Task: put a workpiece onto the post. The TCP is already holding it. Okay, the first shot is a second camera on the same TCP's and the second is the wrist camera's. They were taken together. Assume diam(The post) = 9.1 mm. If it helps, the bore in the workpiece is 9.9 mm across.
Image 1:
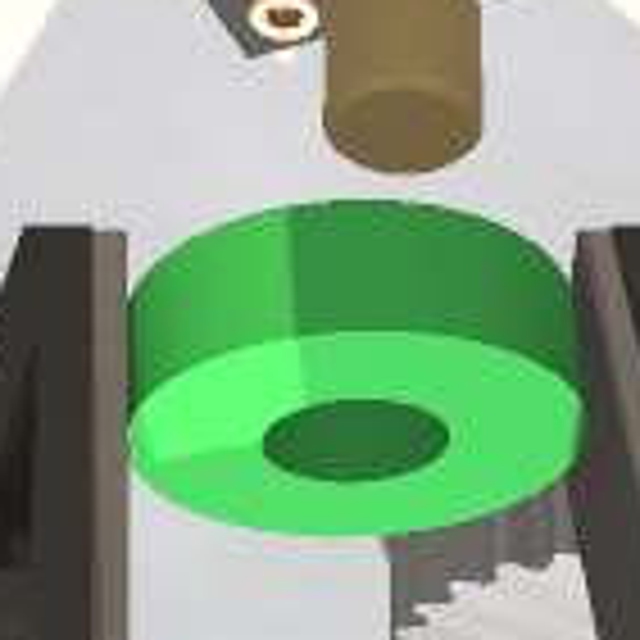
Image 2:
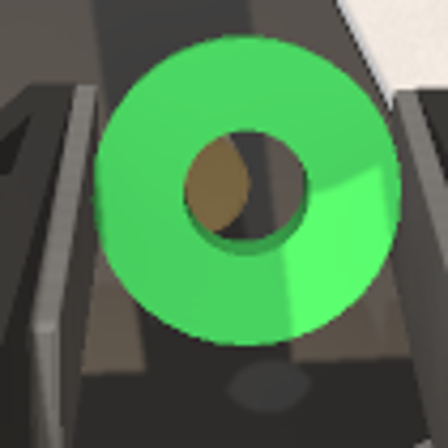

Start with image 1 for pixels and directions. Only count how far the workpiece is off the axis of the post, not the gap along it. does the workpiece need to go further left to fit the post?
no
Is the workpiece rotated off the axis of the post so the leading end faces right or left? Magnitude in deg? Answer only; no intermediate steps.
3.9 degrees left
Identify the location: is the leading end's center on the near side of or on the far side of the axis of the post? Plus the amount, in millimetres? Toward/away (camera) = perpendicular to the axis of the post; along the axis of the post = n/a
2.2 mm to the far side
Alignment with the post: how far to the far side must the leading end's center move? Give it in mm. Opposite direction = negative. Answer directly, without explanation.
-2.2
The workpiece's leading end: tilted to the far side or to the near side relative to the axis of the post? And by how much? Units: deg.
4.8 degrees to the near side
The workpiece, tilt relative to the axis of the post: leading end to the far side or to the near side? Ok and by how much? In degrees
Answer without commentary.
4.8 degrees to the near side
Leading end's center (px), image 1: [346, 313]
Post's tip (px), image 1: [403, 132]
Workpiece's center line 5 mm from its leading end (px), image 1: [352, 396]
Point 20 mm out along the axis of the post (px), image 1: [405, 443]
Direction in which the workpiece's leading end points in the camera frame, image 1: [0.00, -0.80, 0.60]
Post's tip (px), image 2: [198, 186]
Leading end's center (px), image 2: [244, 182]
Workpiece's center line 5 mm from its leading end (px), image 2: [245, 189]
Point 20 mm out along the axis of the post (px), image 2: [218, 236]
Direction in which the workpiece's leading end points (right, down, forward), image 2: [-0.01, -0.10, 0.99]
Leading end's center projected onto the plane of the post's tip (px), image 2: [231, 159]
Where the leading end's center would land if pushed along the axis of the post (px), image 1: [348, 156]
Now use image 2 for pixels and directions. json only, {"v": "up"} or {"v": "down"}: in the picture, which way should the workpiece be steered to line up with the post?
{"v": "down"}
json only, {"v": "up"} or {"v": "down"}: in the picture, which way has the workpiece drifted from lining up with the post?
{"v": "up"}
